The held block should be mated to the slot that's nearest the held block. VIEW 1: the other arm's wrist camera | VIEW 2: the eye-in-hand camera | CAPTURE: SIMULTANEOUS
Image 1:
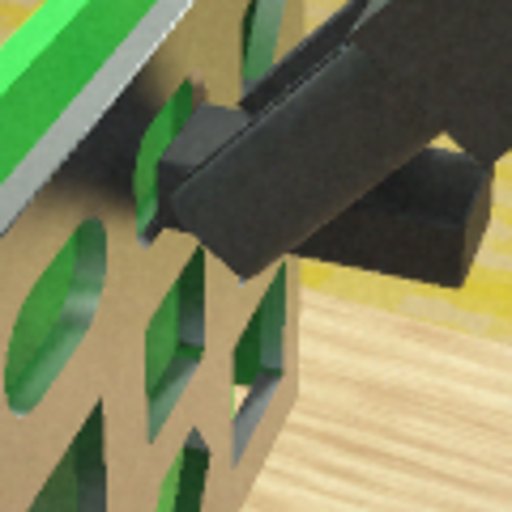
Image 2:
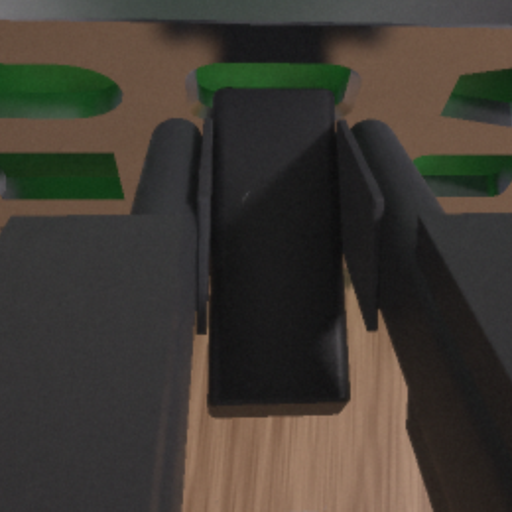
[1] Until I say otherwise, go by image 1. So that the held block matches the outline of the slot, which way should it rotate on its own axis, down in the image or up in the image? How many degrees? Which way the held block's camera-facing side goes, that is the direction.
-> 0.0 deg
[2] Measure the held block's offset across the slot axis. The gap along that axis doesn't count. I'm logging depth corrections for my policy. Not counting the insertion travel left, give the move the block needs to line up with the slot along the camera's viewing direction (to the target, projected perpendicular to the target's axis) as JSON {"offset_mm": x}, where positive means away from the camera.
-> {"offset_mm": -0.8}
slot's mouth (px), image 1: (172, 156)
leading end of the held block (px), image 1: (178, 163)
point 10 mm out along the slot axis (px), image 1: (226, 166)
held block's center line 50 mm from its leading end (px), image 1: (455, 218)
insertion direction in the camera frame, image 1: [-0.96, -0.16, 0.25]
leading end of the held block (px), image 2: (272, 103)
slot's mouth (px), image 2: (272, 94)
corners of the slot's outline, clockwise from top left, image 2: (195, 67), (355, 69), (341, 118), (197, 118)
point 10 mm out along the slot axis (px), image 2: (273, 144)
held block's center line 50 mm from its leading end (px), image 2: (277, 384)
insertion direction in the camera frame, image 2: [-0.04, -0.86, 0.50]
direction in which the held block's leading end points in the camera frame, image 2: [-0.04, -0.86, 0.50]
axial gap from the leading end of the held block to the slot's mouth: 0.0012 m
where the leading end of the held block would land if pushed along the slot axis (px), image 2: (272, 97)
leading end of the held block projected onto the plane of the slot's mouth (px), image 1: (172, 162)
